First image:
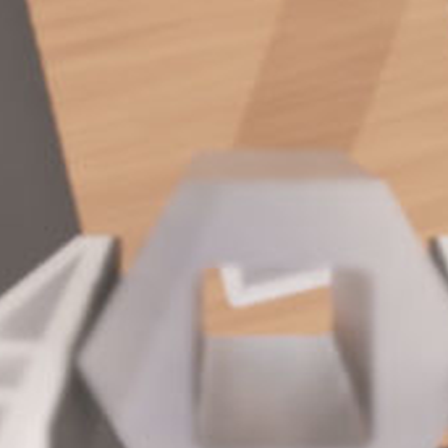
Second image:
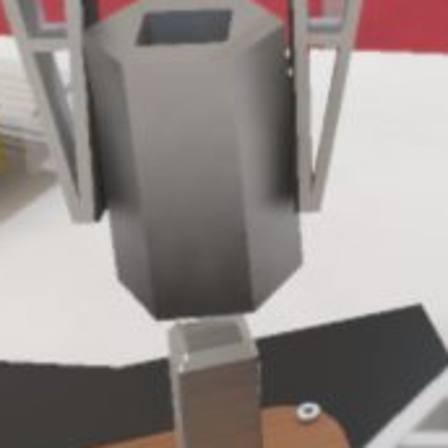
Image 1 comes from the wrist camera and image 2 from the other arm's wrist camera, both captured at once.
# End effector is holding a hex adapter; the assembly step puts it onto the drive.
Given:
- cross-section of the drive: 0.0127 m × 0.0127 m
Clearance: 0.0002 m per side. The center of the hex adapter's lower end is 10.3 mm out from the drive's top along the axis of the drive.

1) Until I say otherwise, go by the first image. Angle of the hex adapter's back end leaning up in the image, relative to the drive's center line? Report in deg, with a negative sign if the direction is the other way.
0
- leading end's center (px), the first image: (267, 271)
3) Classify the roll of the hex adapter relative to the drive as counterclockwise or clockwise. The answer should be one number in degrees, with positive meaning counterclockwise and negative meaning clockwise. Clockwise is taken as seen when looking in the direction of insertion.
-14
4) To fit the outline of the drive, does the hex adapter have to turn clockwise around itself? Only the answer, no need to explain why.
no
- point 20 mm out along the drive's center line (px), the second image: (204, 230)
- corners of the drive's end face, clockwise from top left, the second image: (173, 321), (237, 308), (250, 343), (183, 357)
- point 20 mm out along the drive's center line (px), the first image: (271, 263)
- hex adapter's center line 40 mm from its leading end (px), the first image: (280, 347)
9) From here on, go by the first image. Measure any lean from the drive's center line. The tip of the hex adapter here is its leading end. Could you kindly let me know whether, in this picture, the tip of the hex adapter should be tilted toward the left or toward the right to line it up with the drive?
The tip should be tilted toward the right.
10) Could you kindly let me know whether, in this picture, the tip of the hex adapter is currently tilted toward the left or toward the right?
The tip is tilted toward the left.
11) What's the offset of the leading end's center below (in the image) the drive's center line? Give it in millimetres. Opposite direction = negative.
2.1
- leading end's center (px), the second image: (211, 273)
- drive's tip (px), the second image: (211, 332)
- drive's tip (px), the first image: (272, 240)
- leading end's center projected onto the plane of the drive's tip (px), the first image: (267, 259)
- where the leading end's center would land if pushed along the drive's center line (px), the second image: (215, 324)
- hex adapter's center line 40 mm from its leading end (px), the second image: (188, 53)
